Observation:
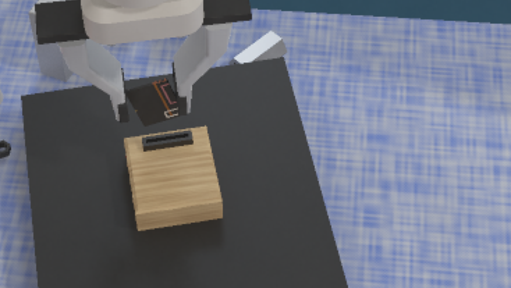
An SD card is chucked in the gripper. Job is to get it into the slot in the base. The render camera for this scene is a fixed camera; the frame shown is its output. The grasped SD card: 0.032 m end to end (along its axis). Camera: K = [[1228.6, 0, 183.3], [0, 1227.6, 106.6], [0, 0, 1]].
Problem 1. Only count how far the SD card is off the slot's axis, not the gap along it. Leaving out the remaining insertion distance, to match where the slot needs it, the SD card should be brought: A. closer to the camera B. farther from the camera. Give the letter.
A
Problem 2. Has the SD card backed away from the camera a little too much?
Yes
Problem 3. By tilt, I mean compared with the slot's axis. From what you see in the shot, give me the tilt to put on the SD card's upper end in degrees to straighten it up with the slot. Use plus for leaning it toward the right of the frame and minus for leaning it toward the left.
15°
